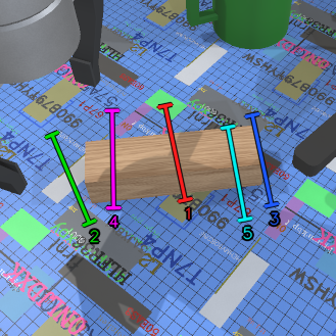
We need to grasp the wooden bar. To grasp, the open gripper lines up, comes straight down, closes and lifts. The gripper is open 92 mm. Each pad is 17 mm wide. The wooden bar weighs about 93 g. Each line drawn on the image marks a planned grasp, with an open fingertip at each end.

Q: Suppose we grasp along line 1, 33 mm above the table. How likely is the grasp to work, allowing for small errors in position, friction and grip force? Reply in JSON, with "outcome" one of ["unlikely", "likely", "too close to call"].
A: {"outcome": "unlikely"}
